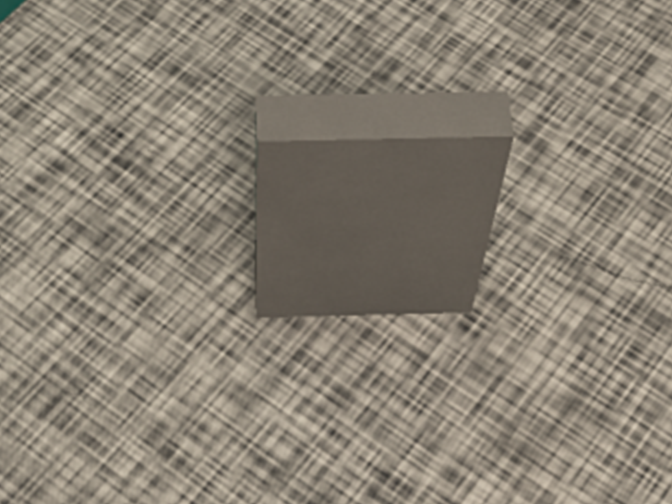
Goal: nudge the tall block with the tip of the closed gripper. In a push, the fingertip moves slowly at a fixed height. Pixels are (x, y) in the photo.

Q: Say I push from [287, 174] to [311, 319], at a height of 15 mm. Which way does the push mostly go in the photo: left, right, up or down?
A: down

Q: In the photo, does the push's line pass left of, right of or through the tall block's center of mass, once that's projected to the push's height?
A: Left of it

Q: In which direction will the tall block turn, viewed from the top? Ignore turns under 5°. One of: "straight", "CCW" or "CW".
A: CCW
